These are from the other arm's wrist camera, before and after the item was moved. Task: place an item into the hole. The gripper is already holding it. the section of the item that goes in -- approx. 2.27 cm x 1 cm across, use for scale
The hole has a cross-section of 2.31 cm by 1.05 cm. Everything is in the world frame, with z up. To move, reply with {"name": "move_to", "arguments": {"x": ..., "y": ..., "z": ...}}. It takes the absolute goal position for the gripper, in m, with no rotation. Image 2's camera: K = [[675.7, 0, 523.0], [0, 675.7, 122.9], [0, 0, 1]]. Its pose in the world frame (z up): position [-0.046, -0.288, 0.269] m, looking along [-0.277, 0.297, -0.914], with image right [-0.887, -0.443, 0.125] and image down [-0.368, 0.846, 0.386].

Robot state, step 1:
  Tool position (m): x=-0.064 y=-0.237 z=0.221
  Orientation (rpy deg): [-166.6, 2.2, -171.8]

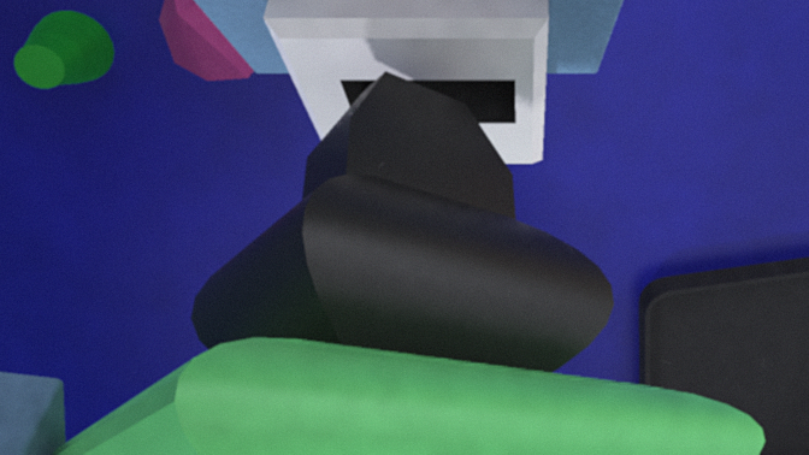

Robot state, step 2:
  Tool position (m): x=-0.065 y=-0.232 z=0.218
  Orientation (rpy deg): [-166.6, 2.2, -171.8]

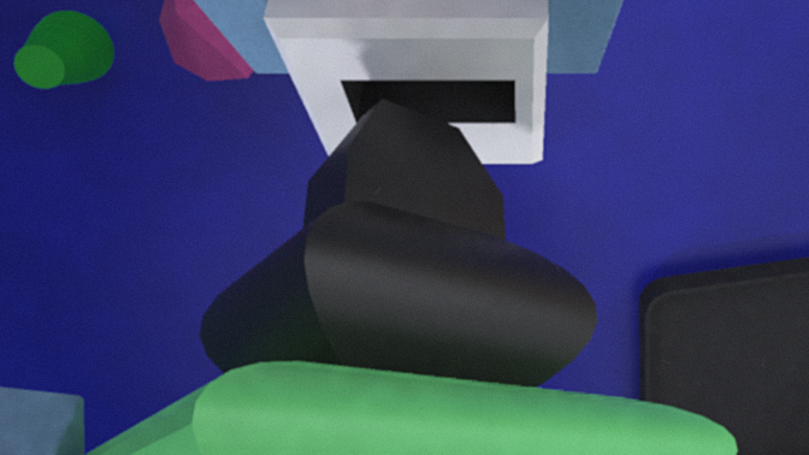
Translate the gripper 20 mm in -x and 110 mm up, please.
{"name": "move_to", "arguments": {"x": -0.085, "y": -0.232, "z": 0.328}}
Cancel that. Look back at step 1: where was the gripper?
x=-0.064 y=-0.237 z=0.221
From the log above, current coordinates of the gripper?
x=-0.065 y=-0.232 z=0.218
